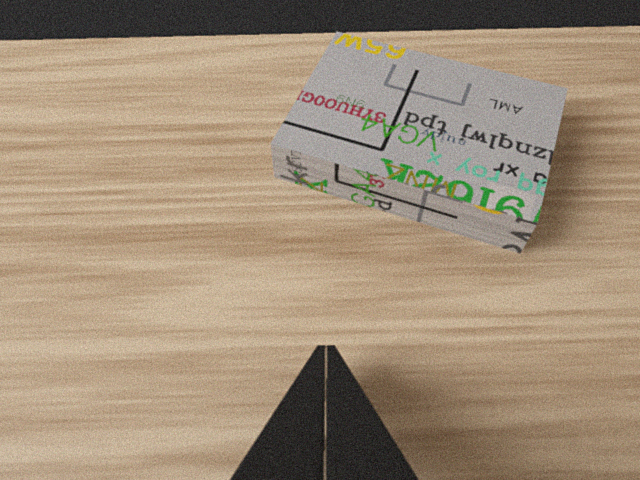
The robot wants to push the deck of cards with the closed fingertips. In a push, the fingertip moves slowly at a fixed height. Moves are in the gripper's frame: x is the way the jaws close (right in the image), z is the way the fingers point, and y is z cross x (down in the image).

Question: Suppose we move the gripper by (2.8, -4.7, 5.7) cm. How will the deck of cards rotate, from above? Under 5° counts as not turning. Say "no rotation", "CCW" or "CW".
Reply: no rotation
